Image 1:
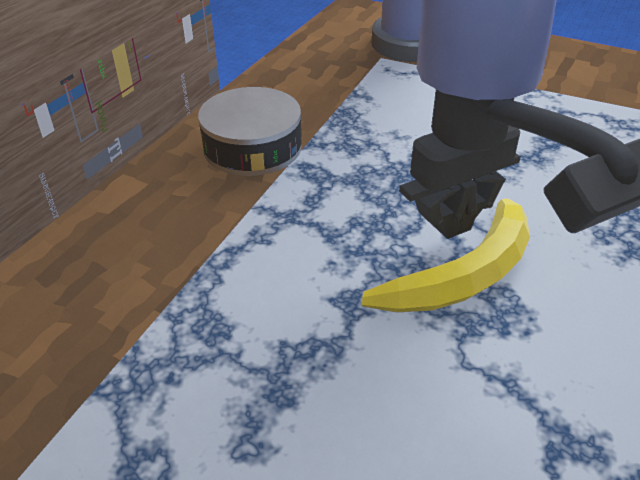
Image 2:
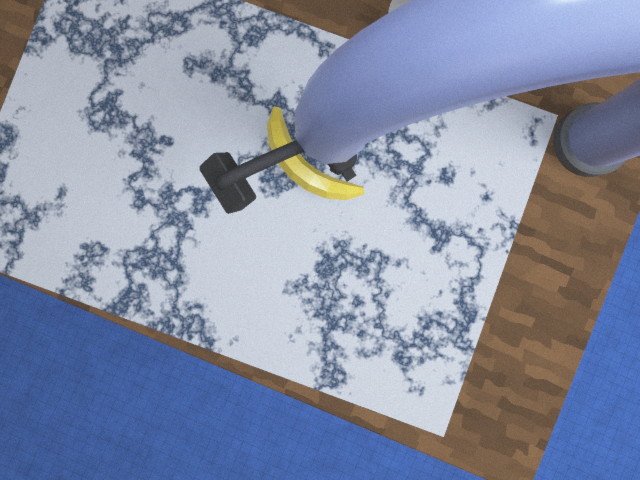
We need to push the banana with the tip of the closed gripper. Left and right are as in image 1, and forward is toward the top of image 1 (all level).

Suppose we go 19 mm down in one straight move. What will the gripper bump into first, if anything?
The table
